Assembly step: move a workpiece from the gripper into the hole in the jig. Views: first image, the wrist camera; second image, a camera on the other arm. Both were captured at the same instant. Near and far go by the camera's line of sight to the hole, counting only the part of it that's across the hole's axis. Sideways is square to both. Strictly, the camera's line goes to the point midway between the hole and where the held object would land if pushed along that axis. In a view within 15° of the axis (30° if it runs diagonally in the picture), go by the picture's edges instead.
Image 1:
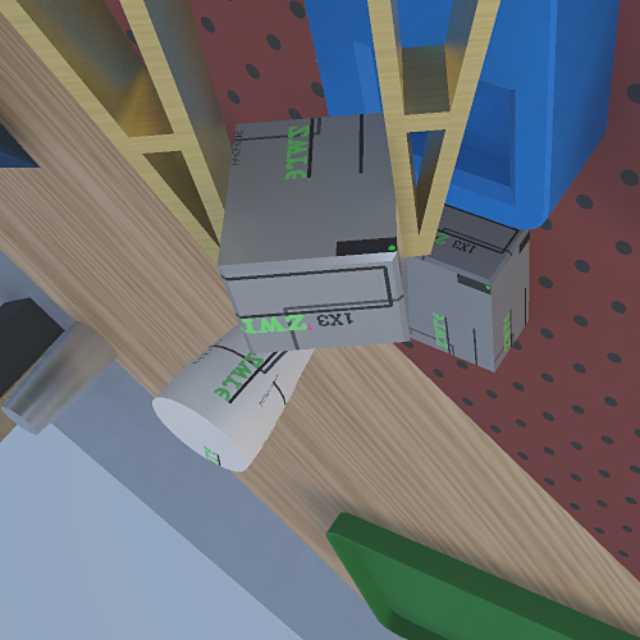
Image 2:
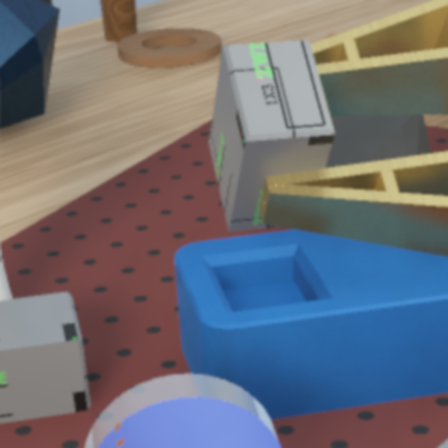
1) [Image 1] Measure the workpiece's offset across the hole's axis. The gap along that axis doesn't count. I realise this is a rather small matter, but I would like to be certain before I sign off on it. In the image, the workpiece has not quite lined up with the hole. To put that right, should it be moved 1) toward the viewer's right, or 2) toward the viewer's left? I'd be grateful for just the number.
1
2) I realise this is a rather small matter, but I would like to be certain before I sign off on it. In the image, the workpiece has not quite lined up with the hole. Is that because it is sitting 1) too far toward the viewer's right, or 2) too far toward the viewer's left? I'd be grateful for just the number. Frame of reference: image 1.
2
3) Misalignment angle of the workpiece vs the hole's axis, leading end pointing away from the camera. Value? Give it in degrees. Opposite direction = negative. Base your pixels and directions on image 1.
23
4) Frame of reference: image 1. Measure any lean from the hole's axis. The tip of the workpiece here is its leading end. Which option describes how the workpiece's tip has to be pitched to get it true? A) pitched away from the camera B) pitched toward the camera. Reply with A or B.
B
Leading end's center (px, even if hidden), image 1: (325, 163)
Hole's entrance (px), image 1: (437, 126)
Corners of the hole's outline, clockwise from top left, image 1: (364, 54), (503, 97), (505, 194), (380, 151)
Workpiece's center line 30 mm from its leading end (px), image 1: (319, 295)
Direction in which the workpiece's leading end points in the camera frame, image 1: [-0.05, -0.83, 0.55]
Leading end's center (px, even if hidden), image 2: (257, 185)
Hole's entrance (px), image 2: (264, 276)
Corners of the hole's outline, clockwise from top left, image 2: (210, 258), (292, 248), (322, 295), (233, 307)
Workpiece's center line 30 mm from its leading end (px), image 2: (276, 96)
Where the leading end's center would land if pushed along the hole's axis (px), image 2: (260, 255)
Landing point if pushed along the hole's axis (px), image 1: (381, 100)
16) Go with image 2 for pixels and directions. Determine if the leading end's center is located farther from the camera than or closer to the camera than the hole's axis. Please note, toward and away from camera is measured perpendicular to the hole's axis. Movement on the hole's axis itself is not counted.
Farther
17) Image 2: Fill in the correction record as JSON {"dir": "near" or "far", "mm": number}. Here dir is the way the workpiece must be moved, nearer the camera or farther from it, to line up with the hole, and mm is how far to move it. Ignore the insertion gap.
{"dir": "near", "mm": 11.3}
